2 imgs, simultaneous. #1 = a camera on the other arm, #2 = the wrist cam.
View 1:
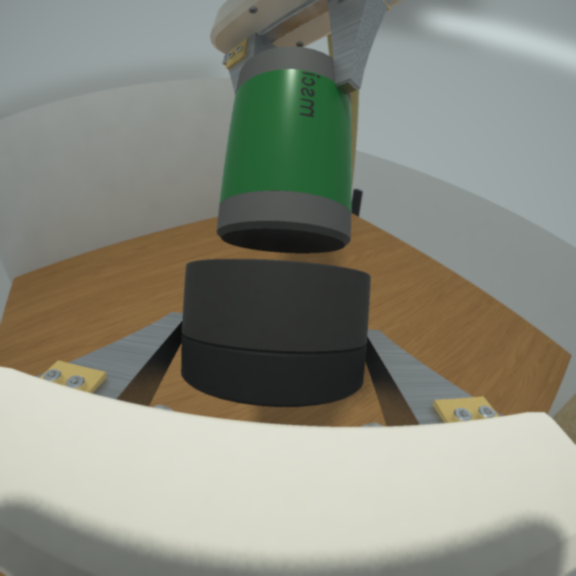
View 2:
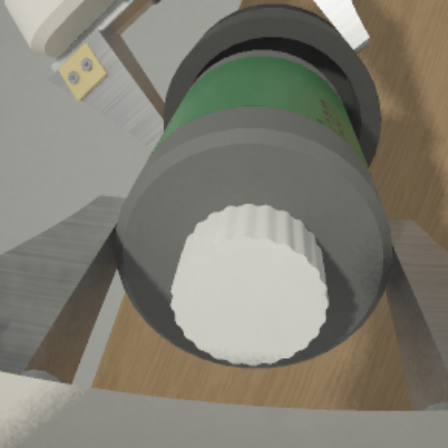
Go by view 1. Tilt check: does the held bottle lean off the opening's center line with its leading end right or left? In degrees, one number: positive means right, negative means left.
0
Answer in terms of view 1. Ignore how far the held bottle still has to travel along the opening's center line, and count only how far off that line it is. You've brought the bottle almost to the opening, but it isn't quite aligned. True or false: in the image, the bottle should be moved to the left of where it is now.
True
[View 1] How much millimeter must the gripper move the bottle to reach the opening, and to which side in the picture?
1.2 mm to the left
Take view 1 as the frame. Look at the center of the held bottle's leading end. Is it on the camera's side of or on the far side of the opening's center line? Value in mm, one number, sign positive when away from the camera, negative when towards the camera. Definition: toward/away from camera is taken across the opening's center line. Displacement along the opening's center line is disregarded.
-2.8
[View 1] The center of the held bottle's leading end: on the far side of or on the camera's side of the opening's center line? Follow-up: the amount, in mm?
2.8 mm to the camera's side
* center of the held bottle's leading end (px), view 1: [283, 243]
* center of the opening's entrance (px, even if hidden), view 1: [278, 271]
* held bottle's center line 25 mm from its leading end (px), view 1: [287, 183]
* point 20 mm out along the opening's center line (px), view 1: [281, 222]
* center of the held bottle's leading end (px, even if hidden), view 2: [262, 132]
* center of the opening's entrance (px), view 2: [272, 126]
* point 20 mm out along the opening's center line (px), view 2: [271, 146]
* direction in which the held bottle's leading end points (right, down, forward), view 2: [0.00, -0.32, 0.95]
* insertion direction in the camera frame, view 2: [0.00, -0.32, 0.95]
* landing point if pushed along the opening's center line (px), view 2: [263, 121]
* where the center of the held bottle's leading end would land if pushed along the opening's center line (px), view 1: [281, 271]
